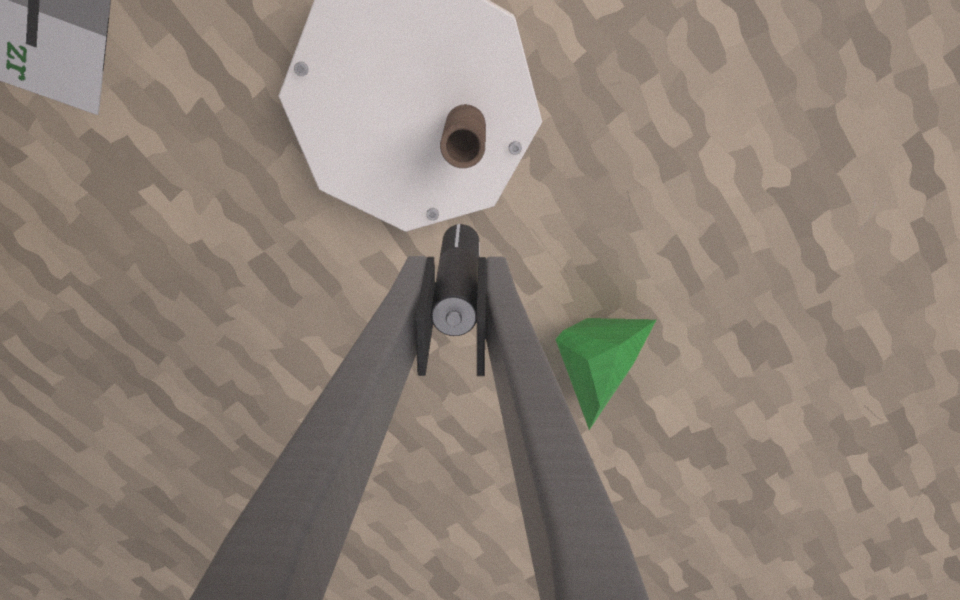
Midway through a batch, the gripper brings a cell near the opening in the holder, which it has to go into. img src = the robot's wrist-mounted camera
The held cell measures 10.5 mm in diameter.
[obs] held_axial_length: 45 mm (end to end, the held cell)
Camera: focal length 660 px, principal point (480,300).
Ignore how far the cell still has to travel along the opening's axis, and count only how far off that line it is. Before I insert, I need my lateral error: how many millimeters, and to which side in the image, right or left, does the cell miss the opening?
2.6 mm, right

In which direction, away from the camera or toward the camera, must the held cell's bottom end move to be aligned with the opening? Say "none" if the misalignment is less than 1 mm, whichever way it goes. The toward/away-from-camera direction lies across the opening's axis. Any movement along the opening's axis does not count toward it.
Toward

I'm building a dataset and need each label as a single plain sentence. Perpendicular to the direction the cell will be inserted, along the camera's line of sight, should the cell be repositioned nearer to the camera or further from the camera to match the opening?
It should be repositioned nearer to the camera.

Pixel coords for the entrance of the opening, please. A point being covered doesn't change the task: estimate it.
(462,146)

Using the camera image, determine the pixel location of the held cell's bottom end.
(461,240)

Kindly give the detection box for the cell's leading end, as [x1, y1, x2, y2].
[443, 224, 479, 257]

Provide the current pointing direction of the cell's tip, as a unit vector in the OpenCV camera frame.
[0.01, -0.46, 0.89]

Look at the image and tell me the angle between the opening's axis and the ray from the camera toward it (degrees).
15

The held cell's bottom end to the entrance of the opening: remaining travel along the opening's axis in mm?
Unclear when looking along the axis: roughly 40 to 63 mm. A look from the side would help.

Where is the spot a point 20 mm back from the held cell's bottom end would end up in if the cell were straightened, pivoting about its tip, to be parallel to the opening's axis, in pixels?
(458,271)

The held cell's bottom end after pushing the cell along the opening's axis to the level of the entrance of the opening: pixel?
(465,191)
